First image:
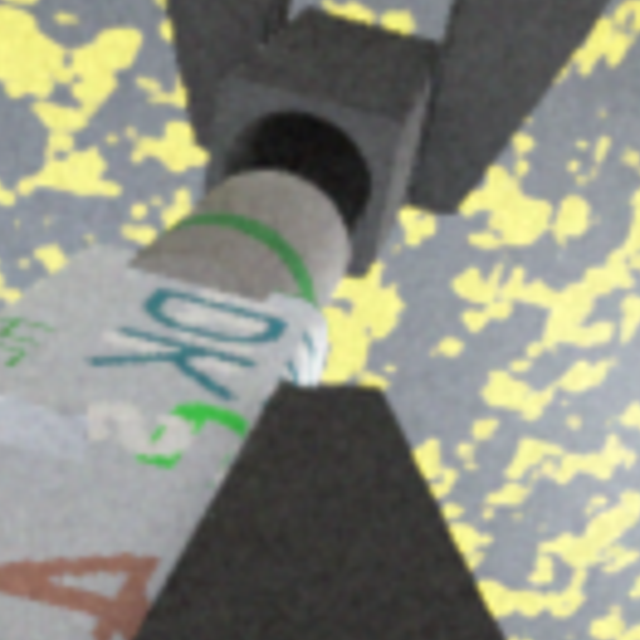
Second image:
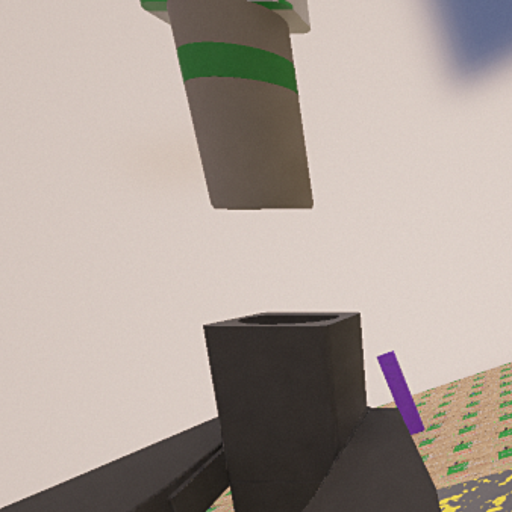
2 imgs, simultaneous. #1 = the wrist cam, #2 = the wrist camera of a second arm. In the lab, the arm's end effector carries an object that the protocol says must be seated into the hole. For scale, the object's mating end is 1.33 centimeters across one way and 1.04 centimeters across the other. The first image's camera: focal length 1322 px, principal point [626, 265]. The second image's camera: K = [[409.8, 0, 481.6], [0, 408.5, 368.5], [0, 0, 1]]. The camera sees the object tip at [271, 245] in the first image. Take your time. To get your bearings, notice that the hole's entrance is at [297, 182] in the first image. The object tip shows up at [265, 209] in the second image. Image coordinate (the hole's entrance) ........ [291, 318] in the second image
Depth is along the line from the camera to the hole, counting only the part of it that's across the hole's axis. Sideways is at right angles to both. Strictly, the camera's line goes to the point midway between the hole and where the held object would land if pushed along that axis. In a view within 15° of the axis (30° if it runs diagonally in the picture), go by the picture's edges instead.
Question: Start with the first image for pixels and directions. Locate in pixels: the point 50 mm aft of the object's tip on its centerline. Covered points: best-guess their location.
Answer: [26, 527]

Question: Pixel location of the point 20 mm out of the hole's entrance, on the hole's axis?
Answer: [237, 264]

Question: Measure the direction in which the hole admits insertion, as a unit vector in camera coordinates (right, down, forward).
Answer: [0.02, -0.40, 0.92]

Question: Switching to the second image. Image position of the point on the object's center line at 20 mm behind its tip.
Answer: [235, 41]

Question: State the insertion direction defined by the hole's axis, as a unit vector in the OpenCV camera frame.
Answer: [0.00, 0.97, 0.24]

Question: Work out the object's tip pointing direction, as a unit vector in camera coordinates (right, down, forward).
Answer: [0.00, 0.93, 0.36]

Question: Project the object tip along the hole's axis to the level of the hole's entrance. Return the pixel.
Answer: [278, 318]

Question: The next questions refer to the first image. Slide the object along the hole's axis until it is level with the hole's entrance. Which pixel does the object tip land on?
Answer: [315, 182]

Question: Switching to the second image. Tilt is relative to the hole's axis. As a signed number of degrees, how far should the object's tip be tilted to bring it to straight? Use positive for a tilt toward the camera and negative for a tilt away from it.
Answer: +6°

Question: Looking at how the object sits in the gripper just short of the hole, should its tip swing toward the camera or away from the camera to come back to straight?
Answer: Its tip should swing 6° toward the camera.

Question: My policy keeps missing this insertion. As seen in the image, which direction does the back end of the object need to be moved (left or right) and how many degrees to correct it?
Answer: Right, 3 degrees

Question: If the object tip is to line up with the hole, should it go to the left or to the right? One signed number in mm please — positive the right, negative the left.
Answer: +2

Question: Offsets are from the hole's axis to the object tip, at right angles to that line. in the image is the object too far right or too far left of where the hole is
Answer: too far left

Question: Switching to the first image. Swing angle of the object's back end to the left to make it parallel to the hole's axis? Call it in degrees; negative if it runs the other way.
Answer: +2

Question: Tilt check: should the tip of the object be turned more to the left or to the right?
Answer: right
